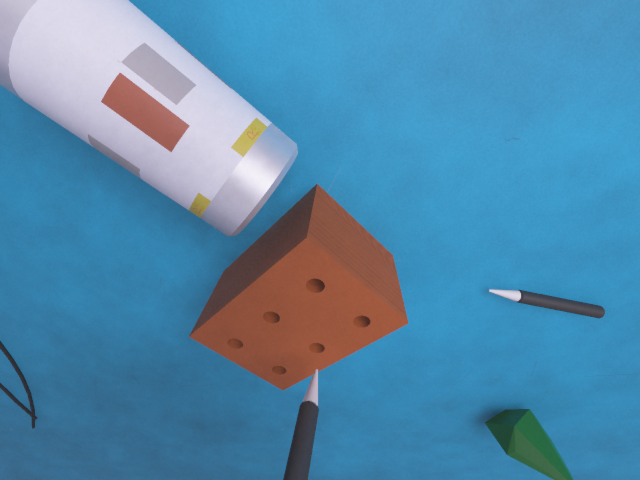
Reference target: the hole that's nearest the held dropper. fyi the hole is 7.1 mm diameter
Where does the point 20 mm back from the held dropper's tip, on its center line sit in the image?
(307, 416)
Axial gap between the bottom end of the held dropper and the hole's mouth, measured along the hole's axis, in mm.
10 mm
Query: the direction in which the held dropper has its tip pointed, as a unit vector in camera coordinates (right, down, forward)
[0.15, -0.41, 0.90]
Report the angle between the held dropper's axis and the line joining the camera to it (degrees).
49
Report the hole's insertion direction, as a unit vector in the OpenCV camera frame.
[0.07, -0.55, 0.83]
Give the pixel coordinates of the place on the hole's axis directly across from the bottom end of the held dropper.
(314, 369)
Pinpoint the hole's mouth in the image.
(316, 348)
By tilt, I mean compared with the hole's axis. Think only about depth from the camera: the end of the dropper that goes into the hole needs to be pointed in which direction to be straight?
Toward the camera
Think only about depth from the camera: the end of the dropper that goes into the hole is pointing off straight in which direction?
Away from the camera
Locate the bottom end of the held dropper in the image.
(316, 370)
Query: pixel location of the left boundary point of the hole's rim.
(308, 347)
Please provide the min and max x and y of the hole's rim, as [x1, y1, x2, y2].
[308, 342, 324, 353]
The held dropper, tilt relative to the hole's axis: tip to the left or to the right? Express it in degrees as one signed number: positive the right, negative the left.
5
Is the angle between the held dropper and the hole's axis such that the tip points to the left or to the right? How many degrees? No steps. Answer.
5 degrees right
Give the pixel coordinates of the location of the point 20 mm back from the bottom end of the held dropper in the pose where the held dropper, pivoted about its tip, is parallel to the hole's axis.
(312, 421)
